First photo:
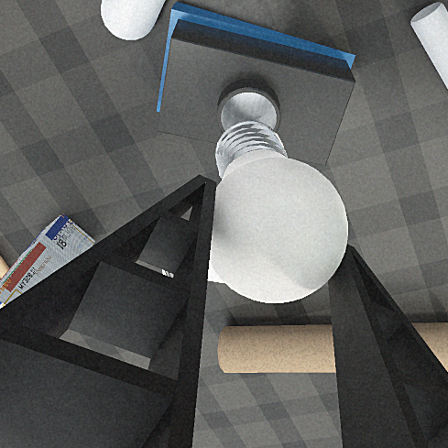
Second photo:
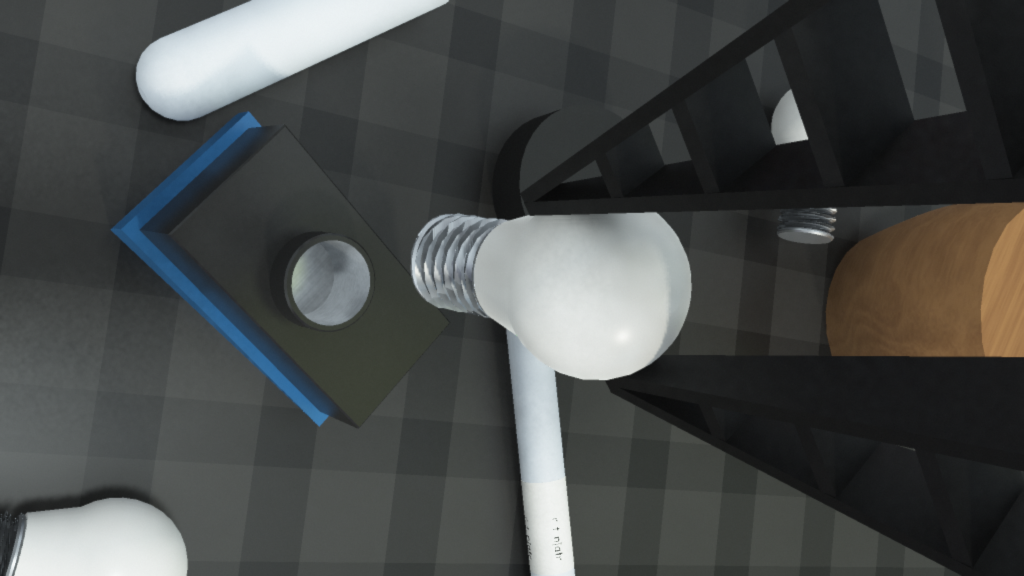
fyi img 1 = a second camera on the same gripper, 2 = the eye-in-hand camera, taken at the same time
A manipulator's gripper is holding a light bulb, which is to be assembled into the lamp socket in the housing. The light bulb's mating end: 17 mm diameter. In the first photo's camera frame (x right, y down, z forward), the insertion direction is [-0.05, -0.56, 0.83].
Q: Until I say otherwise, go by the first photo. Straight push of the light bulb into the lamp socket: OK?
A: No. Tilt the light bulb's rear end 9° left and 2° farther from the camera, pivoting on its leading end. Shift the light bulb 8.3 mm farther from the camera. Then push it straight in.
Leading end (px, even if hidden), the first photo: (248, 150)
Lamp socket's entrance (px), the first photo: (248, 118)
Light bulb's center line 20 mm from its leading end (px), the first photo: (262, 190)
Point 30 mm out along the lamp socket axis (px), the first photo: (249, 166)
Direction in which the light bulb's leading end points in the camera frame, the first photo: [-0.20, -0.52, 0.83]
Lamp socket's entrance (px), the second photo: (331, 283)
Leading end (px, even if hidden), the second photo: (444, 259)
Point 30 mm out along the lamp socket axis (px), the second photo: (405, 297)
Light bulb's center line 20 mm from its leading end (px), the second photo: (525, 273)
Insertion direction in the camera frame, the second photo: [-0.59, -0.09, 0.80]
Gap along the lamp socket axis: 36.0 mm
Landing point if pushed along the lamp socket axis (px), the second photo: (351, 248)
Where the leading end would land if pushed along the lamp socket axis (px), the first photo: (248, 93)
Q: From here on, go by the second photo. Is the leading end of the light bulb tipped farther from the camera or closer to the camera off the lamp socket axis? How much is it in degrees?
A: 9° closer
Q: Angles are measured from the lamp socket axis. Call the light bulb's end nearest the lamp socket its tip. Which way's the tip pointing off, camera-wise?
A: Toward the camera.
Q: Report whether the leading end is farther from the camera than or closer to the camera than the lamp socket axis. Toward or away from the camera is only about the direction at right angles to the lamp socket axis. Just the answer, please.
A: Farther
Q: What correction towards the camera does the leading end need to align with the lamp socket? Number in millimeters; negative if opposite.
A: 3.2
